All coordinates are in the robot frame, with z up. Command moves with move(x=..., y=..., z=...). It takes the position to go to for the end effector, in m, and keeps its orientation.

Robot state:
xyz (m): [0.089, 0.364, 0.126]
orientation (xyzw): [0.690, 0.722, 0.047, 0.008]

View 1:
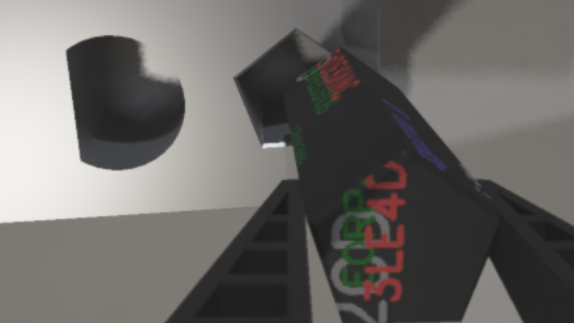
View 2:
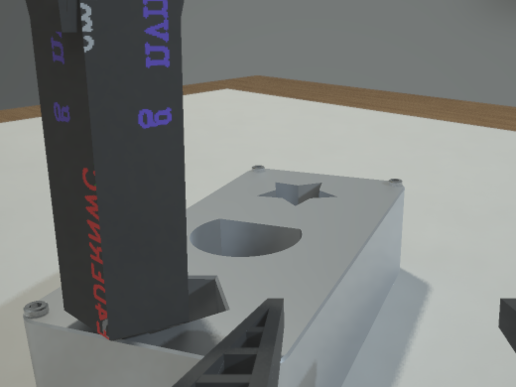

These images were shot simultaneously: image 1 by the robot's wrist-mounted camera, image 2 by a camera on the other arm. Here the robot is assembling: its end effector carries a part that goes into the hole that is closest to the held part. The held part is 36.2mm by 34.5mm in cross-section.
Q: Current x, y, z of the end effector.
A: [0.089, 0.364, 0.126]
